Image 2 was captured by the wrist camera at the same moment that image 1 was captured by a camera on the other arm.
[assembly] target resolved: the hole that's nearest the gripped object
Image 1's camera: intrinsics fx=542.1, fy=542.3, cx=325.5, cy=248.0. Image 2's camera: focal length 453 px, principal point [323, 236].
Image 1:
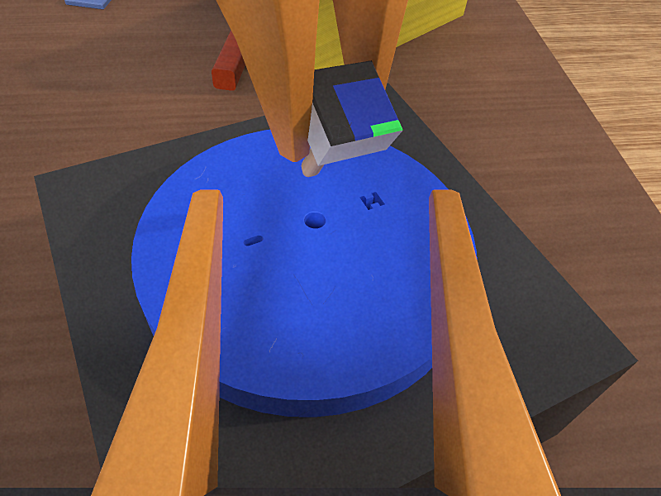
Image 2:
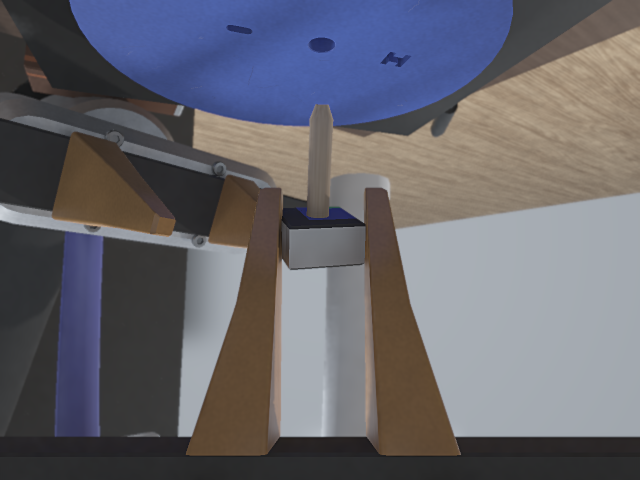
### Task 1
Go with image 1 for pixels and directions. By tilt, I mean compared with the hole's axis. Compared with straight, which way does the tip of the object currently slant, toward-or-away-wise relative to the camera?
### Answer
Away from the camera

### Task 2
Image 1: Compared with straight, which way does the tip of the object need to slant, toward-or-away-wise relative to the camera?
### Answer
Toward the camera

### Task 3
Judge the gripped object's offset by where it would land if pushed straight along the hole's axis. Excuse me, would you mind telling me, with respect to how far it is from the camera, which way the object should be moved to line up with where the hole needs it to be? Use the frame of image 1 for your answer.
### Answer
Nearer the camera

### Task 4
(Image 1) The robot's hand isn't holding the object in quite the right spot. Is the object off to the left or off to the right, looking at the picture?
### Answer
It's off to the left.

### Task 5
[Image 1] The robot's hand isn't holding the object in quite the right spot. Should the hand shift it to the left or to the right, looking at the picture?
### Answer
It should shift it to the right.

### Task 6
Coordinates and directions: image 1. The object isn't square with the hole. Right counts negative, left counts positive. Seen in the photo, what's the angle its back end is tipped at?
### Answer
-15.4°

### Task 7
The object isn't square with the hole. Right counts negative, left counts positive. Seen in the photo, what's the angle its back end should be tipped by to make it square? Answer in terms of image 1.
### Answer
15.4°

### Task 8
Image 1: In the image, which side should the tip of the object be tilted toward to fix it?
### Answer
Right
